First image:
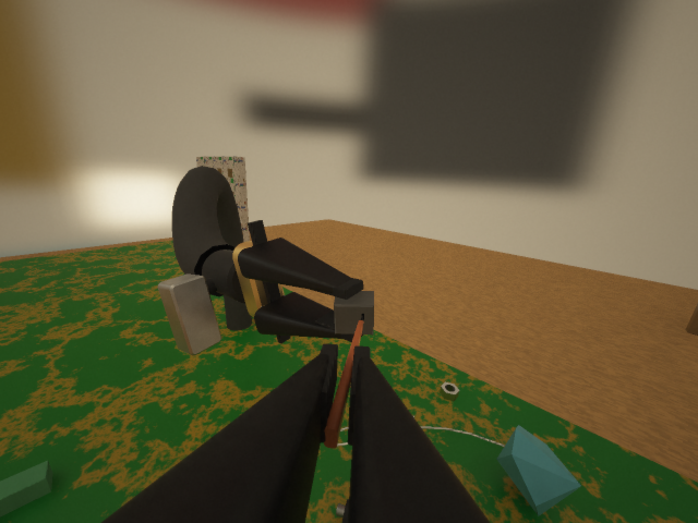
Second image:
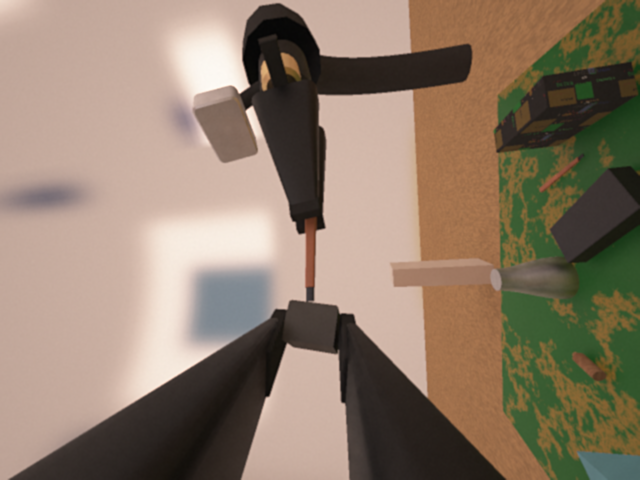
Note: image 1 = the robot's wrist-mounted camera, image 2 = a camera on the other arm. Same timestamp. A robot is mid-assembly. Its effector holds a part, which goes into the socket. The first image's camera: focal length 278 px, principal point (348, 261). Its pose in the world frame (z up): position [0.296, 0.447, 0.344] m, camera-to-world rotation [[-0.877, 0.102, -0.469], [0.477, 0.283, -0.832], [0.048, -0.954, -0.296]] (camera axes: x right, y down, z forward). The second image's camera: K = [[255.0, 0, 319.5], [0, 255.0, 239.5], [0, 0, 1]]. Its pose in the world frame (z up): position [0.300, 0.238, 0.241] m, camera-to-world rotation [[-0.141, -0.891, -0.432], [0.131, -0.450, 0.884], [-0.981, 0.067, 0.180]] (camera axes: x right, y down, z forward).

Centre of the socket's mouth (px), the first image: (362, 316)
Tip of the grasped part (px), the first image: (362, 318)
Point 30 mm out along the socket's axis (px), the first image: (361, 354)
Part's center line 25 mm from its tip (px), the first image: (355, 343)
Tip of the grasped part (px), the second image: (309, 301)
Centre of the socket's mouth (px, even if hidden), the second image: (312, 311)
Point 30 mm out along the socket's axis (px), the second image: (322, 255)
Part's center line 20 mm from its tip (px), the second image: (310, 262)
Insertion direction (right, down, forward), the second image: [-0.16, 0.86, -0.49]
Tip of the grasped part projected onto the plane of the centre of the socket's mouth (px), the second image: (308, 310)
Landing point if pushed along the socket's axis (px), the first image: (362, 313)
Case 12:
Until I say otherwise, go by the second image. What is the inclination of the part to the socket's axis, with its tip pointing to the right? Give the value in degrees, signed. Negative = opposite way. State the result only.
10
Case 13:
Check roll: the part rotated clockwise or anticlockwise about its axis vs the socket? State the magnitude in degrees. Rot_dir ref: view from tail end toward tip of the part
Unclear from this view: somewhere between 17° clockwise and 17° anticlockwise. I'd look again from closer, or from another side.
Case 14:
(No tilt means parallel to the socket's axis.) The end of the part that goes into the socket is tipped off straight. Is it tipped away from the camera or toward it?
away
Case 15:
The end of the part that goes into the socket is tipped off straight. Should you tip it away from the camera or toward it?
toward
